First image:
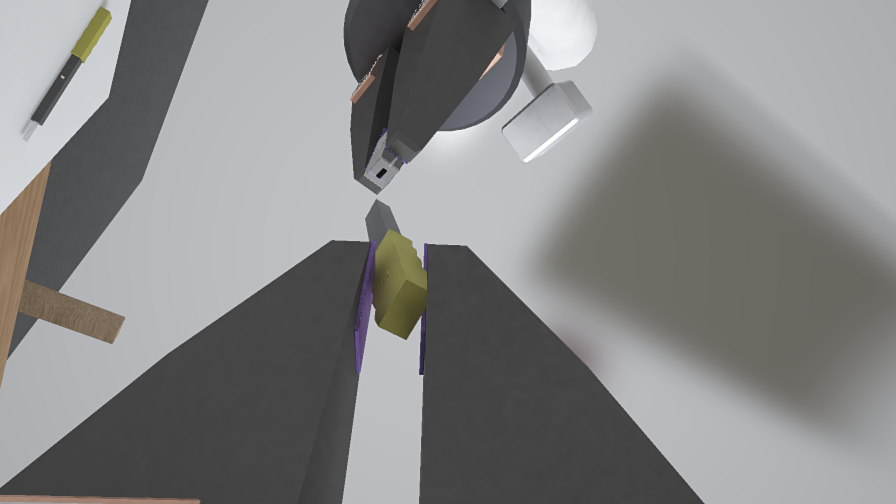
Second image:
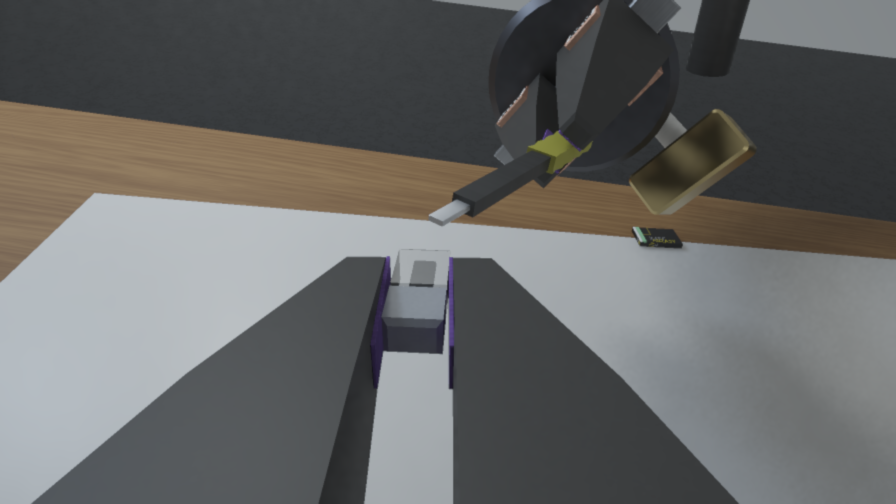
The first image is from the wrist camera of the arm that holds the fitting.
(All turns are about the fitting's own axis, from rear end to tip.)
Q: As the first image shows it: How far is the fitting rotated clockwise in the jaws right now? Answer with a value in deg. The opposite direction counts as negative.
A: 29
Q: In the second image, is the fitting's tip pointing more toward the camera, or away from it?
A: toward
